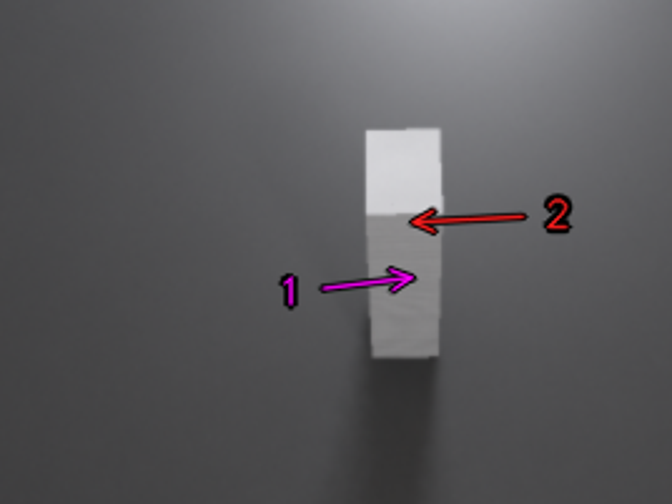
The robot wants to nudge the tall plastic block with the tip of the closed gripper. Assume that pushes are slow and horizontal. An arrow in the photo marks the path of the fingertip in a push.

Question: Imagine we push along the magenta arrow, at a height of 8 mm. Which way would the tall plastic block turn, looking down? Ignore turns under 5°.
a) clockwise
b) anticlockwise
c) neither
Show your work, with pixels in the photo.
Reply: The push goes from (323, 288) to (411, 277).
In the photo, it goes mostly right.
The center of mass is at (403, 249). Projected to the push's height, it's at (404, 306).
The push's line passes above the center of mass.
Pushing right, above the center of mass, turns it clockwise.
Answer: a
